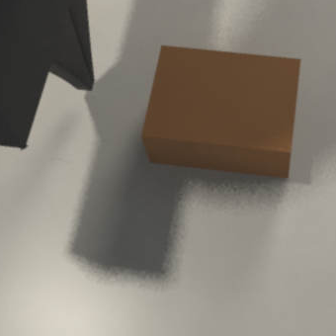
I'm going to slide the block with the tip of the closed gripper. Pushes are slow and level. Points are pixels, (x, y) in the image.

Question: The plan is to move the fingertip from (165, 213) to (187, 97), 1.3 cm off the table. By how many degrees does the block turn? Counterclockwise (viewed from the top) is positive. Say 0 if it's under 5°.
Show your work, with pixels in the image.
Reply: In the image, it goes mostly up.
The center of mass is at (224, 111).
The push's line passes left of the center of mass.
Pushing up, left of the center of mass, turns it clockwise.
Answer: -42
